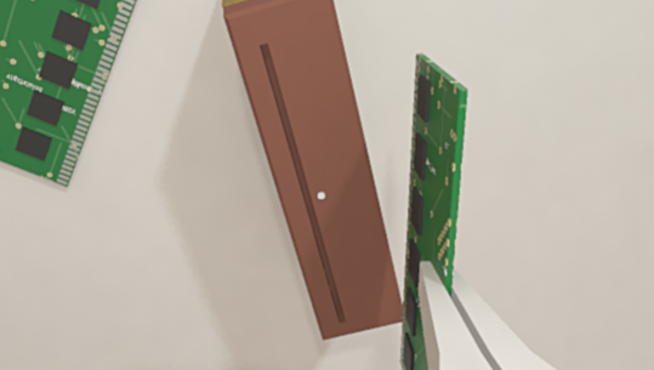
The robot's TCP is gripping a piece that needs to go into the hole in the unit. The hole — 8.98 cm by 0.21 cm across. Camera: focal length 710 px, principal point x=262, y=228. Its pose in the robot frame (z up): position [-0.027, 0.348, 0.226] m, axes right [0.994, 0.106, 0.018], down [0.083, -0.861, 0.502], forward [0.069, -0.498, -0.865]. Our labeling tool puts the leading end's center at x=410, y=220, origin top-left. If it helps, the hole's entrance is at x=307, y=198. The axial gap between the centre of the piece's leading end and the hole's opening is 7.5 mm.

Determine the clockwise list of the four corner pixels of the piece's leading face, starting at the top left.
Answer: x=415, y=62, x=421, y=61, x=405, y=354, x=400, y=355
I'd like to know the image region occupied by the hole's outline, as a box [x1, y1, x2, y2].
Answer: [261, 49, 344, 319]
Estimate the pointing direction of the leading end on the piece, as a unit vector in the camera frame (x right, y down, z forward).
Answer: [0.02, -0.38, 0.93]
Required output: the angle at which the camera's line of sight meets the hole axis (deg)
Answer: 28 degrees
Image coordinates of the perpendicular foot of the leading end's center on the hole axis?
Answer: x=309, y=211
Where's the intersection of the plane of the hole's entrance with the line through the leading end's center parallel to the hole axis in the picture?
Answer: x=404, y=207
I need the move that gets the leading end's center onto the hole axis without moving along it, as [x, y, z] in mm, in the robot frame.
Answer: [-27.5, 0.0, 0.0]
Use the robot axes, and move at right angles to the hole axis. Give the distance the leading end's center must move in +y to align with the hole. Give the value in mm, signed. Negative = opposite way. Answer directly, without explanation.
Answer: 0.0
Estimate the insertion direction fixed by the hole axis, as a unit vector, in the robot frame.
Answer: [0.00, 0.00, -1.00]
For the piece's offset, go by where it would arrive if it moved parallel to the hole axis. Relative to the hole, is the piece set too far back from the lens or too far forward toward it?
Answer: Too far back from the lens, 11.1 mm.
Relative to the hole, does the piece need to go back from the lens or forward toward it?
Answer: Forward toward the lens, 11.1 mm.
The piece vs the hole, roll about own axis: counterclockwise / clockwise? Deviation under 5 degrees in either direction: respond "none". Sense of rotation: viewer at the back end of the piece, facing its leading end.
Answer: clockwise
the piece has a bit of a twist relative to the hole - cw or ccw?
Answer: cw
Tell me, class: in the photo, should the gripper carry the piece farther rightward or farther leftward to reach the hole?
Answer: It should carry it farther leftward.
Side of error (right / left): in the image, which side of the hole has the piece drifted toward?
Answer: Right
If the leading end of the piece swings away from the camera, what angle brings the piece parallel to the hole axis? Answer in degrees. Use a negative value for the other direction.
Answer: -8
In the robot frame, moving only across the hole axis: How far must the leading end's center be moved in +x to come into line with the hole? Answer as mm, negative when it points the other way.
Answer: -27.5
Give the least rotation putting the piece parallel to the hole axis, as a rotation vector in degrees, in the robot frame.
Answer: [8, 3, 0]
